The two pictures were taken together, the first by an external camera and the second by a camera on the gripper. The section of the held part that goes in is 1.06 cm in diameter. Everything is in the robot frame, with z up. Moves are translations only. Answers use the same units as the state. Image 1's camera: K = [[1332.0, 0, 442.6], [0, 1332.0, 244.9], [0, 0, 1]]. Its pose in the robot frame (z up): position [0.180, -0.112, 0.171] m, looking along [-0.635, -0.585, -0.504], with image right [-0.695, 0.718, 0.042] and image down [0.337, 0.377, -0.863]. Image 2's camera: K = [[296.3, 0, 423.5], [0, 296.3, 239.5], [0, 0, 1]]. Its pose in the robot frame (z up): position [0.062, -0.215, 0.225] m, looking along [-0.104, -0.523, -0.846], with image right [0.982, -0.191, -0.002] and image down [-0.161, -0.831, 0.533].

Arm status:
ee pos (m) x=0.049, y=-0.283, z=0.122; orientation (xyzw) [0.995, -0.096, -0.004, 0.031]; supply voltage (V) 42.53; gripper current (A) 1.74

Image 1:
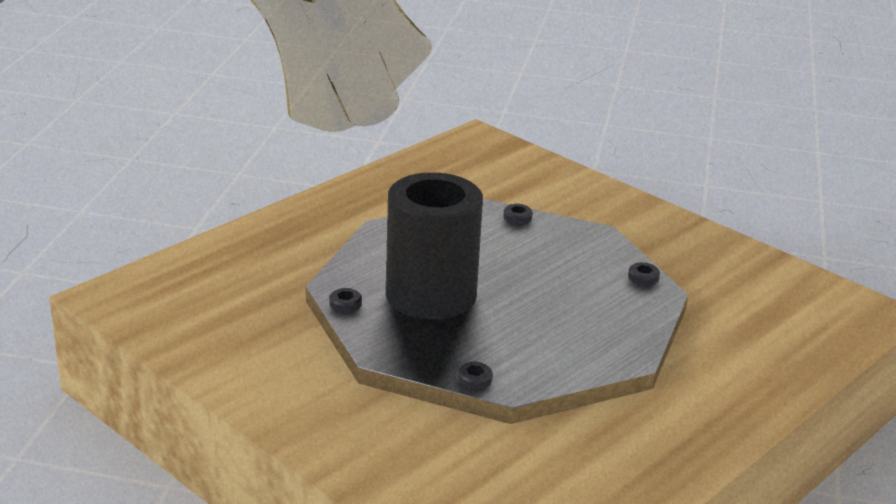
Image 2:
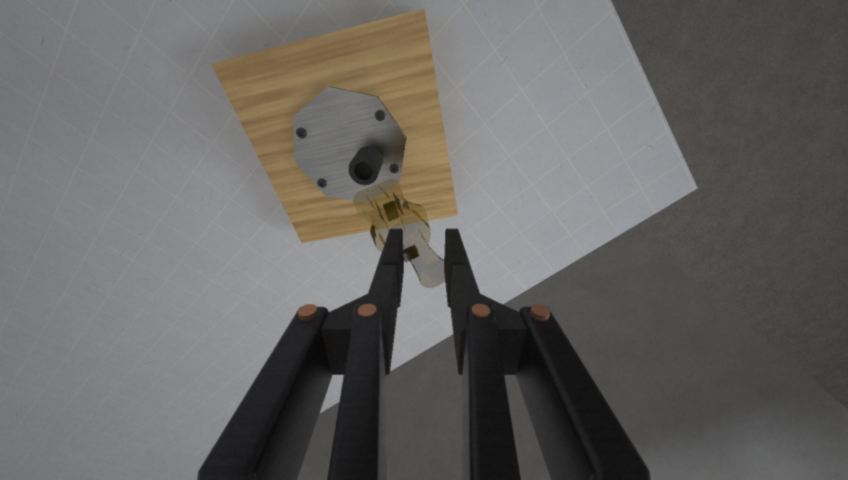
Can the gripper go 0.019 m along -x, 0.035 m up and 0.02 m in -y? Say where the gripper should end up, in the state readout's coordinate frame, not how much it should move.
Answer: x=0.030, y=-0.303, z=0.157
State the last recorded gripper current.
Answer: 1.74 A
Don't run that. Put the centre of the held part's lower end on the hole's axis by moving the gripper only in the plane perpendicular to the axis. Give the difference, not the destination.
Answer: x=-0.008, y=0.010, z=0.000
